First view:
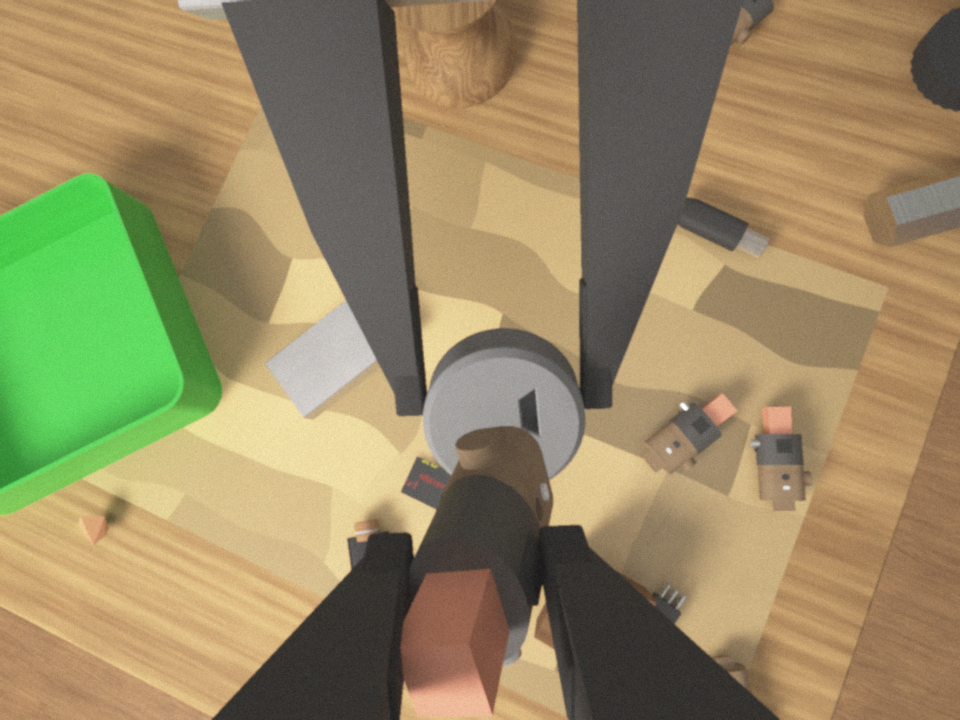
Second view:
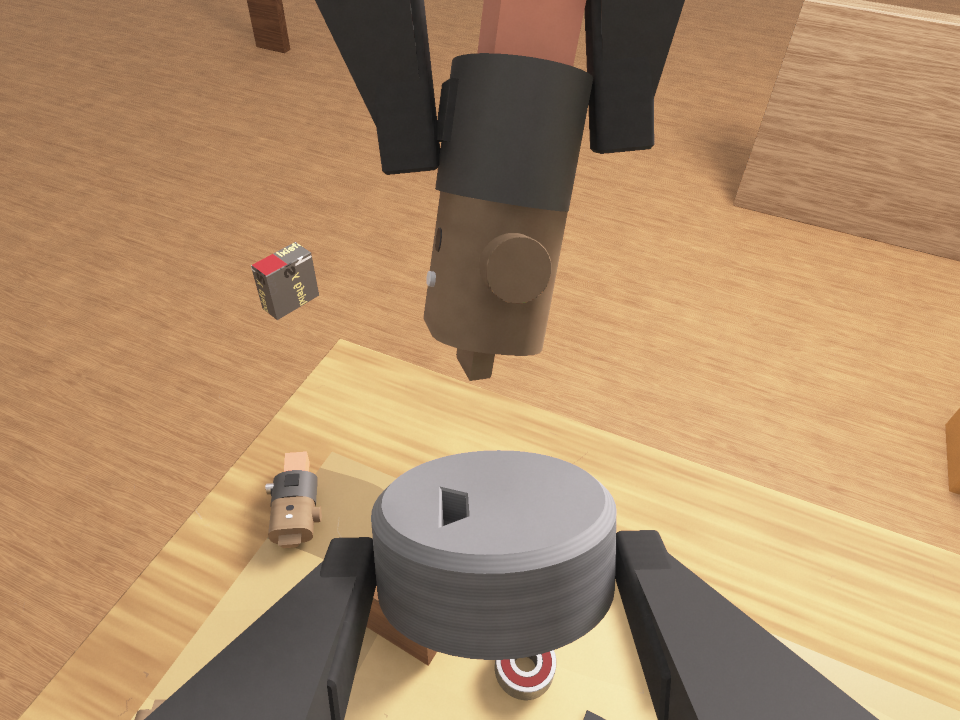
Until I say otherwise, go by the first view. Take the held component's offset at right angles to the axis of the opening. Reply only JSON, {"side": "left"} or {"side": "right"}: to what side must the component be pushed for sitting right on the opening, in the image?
{"side": "right"}
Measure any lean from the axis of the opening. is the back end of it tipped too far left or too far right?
left
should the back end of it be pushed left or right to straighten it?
right
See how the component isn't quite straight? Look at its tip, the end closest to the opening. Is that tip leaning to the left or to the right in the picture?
Right
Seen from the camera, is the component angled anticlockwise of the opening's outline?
Yes
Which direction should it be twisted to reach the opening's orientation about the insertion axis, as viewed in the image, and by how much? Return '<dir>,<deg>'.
clockwise,8.5
